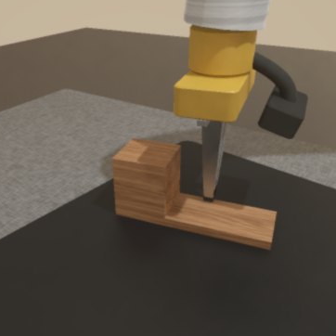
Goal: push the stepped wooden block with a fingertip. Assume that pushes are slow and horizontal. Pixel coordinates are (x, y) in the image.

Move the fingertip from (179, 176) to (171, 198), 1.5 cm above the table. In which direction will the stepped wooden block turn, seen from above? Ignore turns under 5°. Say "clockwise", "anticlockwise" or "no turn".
clockwise
